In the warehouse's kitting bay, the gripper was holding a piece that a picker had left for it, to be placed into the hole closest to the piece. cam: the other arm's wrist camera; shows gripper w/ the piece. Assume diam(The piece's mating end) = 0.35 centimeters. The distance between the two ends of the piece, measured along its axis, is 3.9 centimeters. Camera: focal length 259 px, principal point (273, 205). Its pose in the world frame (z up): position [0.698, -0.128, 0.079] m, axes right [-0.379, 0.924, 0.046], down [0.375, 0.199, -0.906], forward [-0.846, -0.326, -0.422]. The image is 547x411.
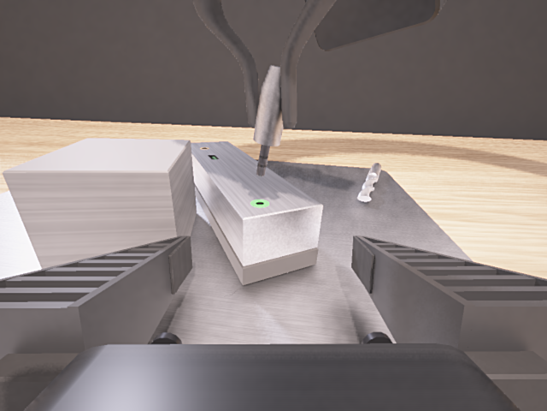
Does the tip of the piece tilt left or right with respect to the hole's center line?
left

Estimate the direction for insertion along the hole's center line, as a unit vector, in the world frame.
[0.00, 0.00, -1.00]

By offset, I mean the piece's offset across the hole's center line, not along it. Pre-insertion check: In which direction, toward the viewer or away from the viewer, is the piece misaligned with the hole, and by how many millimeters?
Toward the viewer, 1.8 mm

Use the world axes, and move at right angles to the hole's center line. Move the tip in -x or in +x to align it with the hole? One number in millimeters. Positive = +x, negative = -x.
-1.8

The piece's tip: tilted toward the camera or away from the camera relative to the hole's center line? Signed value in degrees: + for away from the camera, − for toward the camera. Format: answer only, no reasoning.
+6

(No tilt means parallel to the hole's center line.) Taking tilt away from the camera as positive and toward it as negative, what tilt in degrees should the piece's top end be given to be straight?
+6°

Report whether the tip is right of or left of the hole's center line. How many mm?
0.3 mm left

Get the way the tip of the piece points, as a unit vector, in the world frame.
[-0.03, -0.17, -0.98]
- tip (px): (260, 175)
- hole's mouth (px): (260, 203)
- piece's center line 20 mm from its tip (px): (269, 125)
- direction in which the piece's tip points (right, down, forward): [-0.20, 0.85, 0.50]
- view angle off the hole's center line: 65°
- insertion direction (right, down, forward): [-0.05, 0.91, 0.42]
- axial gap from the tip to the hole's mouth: 13.1 mm
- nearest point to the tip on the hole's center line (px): (260, 174)
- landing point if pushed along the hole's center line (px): (259, 205)
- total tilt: 10°
